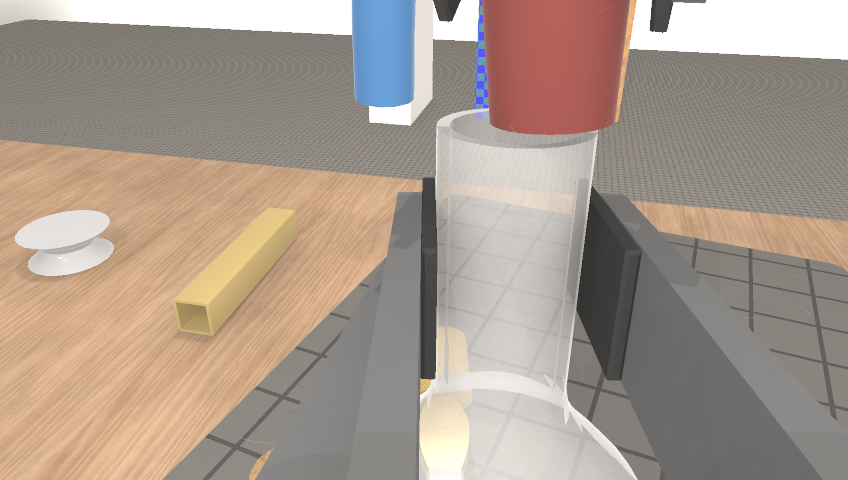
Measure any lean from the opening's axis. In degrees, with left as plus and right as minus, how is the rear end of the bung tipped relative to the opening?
+4°

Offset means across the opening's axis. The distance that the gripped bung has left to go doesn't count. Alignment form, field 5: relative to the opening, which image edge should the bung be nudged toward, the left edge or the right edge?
Left edge

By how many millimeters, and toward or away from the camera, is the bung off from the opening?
4.5 mm toward the camera.

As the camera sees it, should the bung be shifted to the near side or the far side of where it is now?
the far side

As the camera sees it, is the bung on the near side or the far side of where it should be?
the near side
